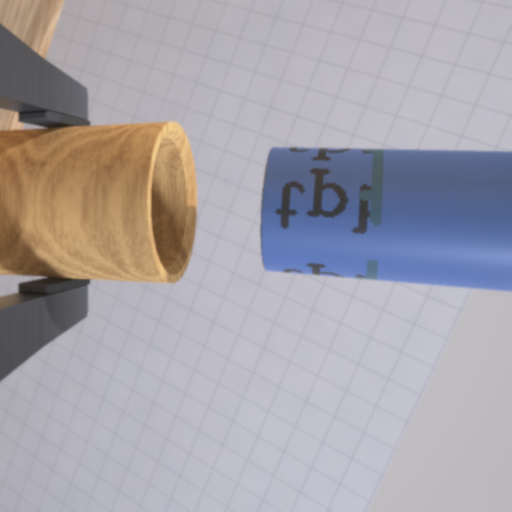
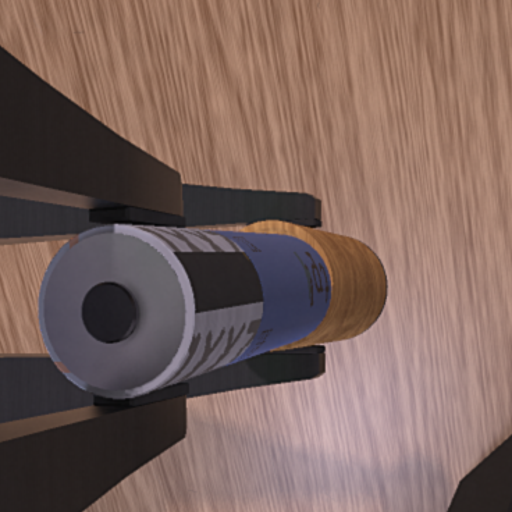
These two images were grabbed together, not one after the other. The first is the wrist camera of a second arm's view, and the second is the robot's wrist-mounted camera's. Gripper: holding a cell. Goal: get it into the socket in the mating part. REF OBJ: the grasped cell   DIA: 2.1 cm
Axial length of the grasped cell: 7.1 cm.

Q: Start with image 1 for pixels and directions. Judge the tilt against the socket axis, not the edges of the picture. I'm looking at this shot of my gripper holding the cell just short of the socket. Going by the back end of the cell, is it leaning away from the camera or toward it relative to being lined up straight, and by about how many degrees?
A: Away from the camera, 3°
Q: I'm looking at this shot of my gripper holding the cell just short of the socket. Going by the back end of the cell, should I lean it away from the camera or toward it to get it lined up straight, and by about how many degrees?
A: Toward the camera, 3°
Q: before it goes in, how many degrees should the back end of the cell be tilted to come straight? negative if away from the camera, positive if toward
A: +3°
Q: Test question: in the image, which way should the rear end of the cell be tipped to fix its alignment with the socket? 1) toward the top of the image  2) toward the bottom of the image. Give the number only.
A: 1
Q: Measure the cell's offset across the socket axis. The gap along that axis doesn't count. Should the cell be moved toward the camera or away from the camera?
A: toward the camera
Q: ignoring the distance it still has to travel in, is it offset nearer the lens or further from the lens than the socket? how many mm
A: further from the lens, 6.9 mm
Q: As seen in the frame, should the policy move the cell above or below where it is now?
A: Above
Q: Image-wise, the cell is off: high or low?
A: Low
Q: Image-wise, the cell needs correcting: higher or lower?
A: Higher
